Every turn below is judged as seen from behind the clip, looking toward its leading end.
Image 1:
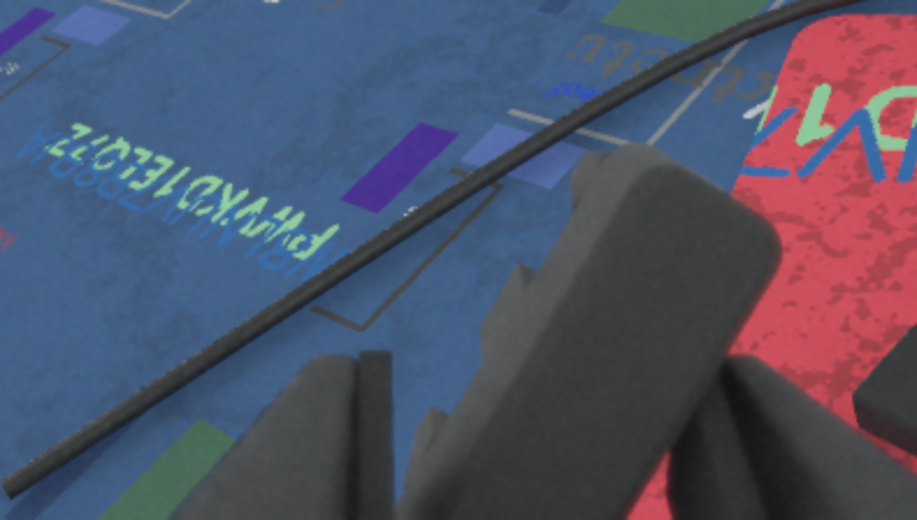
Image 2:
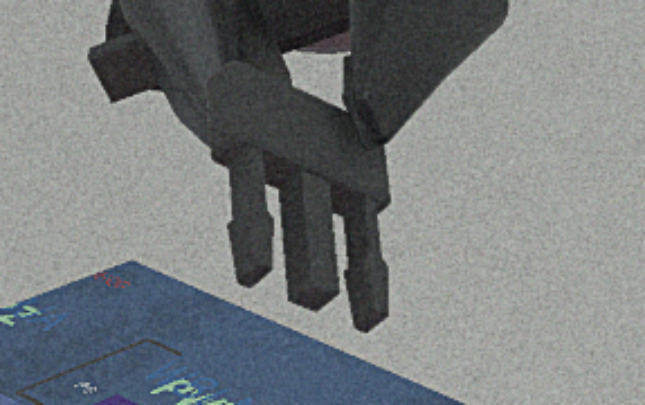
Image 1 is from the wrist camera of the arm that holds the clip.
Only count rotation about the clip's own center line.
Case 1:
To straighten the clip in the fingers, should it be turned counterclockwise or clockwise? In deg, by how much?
counterclockwise, 31 deg

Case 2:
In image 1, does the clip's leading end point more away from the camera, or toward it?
away
